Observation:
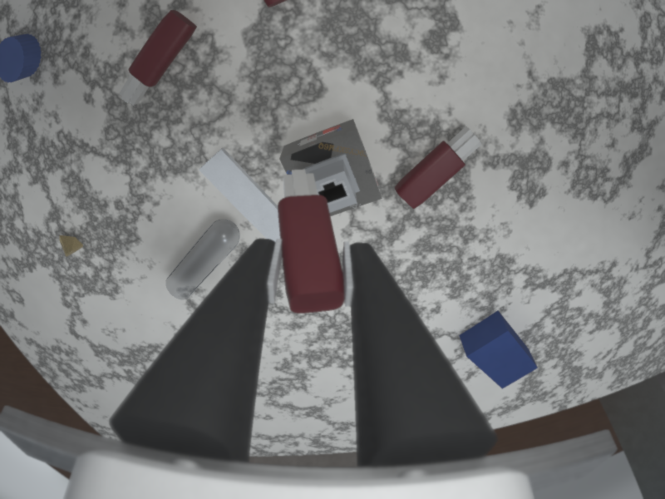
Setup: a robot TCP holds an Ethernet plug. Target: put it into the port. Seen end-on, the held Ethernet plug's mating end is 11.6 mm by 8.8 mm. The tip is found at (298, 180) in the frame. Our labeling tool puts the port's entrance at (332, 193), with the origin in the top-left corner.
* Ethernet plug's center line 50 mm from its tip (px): (315, 289)
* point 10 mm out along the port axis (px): (332, 203)
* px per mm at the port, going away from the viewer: 1.9
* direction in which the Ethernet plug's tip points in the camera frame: [-0.16, -0.78, 0.60]
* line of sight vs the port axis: 25 degrees
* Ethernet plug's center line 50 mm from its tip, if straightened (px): (285, 252)
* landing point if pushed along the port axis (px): (301, 160)

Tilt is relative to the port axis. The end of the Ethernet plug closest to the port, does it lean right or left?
It leans left.

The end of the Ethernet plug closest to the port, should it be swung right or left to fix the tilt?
It should be swung right.

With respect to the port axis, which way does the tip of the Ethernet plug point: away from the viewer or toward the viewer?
toward

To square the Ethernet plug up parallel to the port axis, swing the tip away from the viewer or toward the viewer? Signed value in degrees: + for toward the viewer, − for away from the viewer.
-18

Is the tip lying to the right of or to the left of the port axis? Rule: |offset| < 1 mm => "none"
left

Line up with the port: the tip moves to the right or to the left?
right

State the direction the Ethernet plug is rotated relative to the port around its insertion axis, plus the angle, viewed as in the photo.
clockwise, 25°

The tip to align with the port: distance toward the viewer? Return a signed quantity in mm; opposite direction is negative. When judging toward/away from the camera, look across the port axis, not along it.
-15.6

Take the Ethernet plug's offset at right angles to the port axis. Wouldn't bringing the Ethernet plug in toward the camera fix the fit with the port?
No
